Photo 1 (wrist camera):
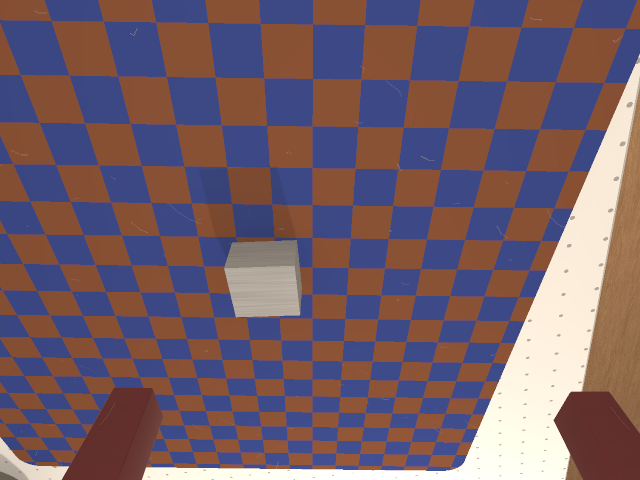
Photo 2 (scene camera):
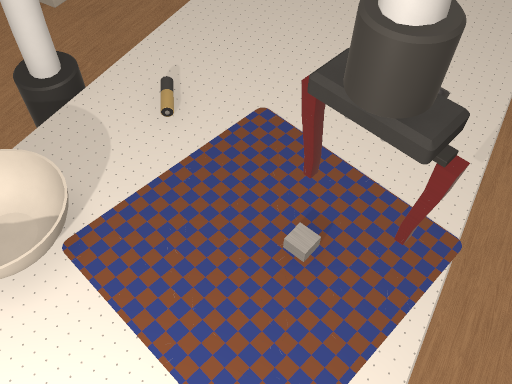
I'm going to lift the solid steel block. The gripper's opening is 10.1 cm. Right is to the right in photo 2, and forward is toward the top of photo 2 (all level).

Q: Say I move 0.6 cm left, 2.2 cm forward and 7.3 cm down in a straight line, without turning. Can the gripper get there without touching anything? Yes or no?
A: Yes
